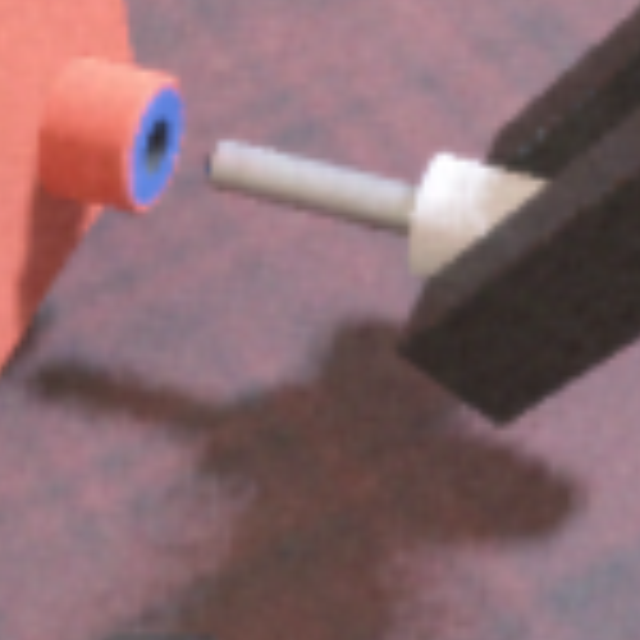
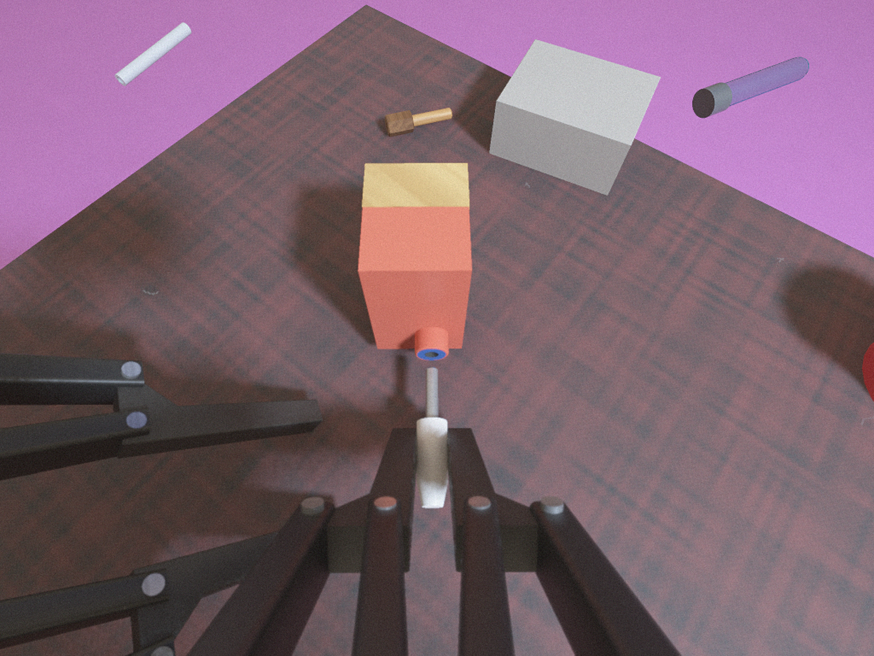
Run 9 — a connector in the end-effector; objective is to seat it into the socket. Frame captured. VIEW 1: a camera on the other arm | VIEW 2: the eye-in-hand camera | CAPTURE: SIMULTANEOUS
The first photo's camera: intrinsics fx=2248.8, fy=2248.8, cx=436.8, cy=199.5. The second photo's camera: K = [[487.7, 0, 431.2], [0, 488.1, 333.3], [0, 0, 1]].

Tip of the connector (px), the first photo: (212, 162)
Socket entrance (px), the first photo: (156, 146)
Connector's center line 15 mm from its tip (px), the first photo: (392, 207)
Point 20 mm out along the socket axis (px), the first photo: (394, 204)
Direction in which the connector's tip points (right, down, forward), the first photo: [-0.94, -0.23, 0.24]
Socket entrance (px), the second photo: (431, 354)
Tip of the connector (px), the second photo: (431, 368)
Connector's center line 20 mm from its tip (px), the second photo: (432, 428)
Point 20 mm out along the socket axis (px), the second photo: (431, 412)
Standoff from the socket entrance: 4.8 mm
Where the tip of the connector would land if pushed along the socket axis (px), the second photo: (431, 355)
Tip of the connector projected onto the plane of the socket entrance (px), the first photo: (156, 149)
